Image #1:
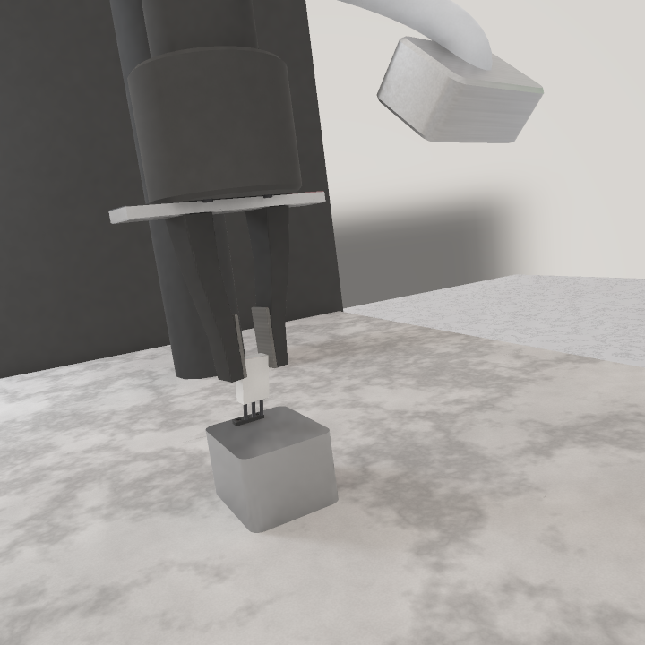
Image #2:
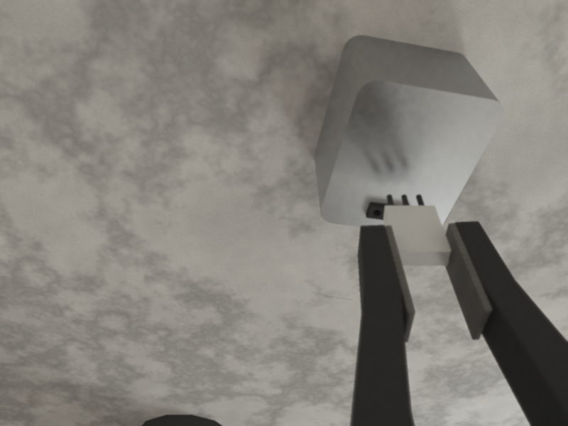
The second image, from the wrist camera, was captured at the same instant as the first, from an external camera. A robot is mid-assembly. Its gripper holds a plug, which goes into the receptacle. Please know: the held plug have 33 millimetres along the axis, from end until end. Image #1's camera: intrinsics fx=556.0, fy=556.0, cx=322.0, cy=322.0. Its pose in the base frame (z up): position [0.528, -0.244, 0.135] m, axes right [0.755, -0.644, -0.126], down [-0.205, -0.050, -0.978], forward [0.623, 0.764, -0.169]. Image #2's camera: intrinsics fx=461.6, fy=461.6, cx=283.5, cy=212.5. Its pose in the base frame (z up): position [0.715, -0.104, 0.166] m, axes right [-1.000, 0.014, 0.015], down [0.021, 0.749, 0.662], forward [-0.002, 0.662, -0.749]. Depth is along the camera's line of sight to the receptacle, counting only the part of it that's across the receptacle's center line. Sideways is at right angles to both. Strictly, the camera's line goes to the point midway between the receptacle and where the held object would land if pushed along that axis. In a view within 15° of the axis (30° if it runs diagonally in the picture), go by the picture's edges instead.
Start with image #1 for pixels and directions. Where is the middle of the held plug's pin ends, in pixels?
[253, 417]
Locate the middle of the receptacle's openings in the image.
[247, 416]
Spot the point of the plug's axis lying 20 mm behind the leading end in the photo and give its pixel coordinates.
[252, 380]
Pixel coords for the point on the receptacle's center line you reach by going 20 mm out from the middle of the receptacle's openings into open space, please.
[242, 381]
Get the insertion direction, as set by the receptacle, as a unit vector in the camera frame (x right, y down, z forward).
[0.13, 0.98, 0.17]
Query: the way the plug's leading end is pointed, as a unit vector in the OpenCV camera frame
[0.01, 0.98, 0.20]
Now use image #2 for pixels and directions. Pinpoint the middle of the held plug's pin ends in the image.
[404, 196]
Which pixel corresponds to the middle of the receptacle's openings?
[389, 215]
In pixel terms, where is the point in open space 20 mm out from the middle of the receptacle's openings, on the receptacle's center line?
[400, 254]
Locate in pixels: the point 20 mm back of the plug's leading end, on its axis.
[413, 231]
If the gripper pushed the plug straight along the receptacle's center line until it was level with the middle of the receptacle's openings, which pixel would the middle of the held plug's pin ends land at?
[402, 191]
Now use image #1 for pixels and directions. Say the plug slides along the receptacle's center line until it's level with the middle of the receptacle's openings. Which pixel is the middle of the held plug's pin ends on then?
[254, 422]
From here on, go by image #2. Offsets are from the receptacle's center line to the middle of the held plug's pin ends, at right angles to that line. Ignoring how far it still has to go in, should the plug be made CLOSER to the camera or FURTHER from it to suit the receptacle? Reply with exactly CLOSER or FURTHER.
FURTHER
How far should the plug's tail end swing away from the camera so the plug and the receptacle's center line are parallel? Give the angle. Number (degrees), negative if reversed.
7
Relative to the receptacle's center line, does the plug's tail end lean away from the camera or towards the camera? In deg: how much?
7° towards
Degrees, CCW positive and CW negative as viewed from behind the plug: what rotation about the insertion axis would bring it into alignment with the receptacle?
-13°
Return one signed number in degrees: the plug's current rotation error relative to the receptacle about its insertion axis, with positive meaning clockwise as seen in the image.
-13
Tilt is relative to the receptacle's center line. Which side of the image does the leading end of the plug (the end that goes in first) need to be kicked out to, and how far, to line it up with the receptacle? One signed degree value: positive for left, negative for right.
2°
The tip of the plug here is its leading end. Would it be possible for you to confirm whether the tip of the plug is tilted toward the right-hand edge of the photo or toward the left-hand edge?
It is tilted toward the right-hand edge.
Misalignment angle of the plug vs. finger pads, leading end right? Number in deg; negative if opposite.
4
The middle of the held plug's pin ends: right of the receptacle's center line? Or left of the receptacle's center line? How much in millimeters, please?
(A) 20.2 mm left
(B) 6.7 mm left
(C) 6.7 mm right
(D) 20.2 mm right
C
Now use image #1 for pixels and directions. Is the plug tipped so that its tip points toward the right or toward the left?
Its tip points toward the left.
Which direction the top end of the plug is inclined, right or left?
It is inclined to the right.
